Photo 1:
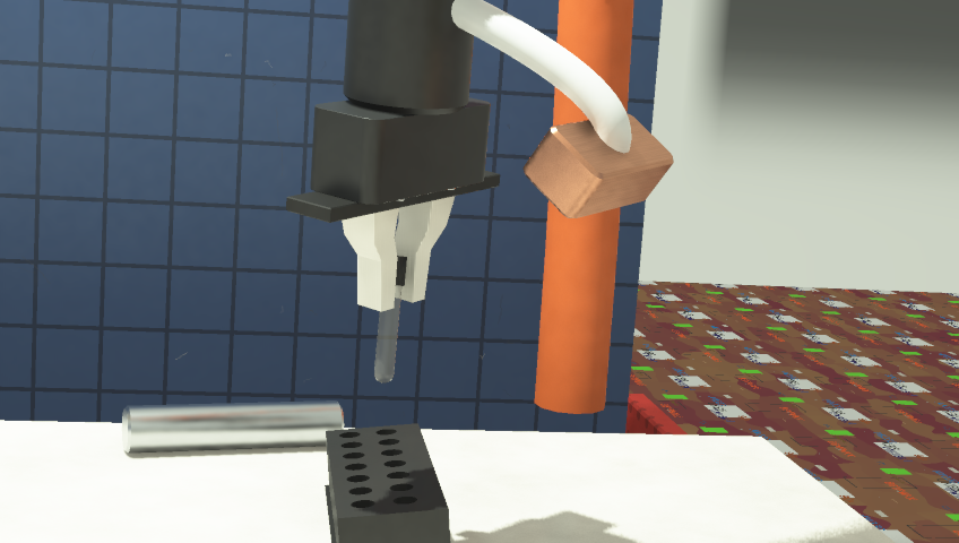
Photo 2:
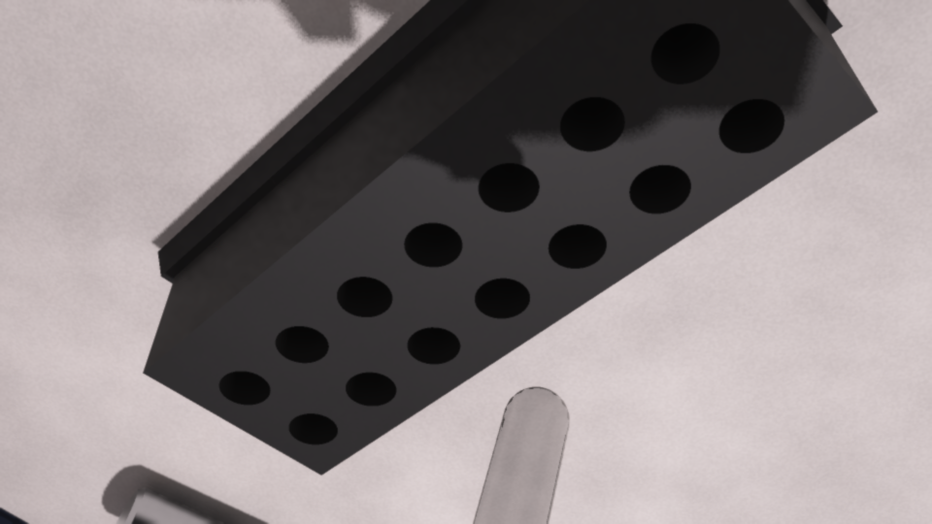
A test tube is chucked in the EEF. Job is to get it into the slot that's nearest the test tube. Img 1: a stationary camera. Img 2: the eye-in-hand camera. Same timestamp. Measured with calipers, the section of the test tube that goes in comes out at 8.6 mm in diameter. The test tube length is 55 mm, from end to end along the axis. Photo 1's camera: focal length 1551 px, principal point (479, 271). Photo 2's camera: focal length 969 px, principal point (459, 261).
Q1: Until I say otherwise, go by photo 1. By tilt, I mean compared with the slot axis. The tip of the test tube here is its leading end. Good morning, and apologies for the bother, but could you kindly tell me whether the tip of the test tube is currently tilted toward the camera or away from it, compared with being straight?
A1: Toward
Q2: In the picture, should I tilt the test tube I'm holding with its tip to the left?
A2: No
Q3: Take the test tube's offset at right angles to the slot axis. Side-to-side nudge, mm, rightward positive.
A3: 4 mm
